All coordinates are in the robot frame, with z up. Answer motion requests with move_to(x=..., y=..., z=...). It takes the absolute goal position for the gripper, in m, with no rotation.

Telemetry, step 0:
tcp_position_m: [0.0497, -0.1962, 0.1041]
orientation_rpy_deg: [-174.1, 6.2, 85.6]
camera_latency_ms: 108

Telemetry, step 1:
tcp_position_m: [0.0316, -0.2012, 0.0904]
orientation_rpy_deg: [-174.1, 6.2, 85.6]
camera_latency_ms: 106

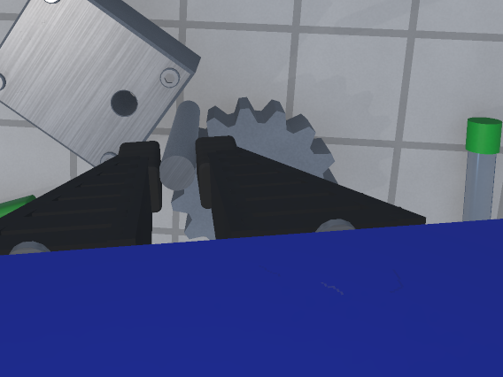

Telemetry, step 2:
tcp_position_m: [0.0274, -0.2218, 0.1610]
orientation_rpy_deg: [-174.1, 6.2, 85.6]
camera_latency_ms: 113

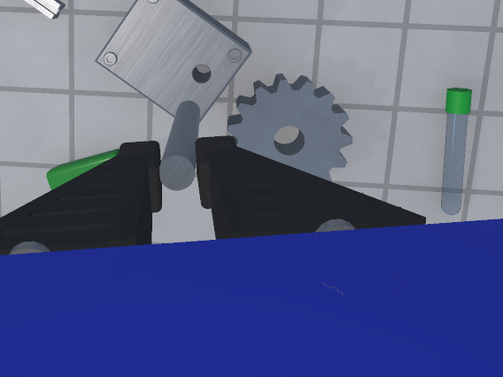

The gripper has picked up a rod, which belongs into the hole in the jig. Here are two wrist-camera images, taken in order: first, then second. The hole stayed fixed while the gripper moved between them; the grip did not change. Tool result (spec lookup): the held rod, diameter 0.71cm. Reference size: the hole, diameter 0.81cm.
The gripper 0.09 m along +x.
move_to(x=0.1174, y=-0.2218, z=0.1610)
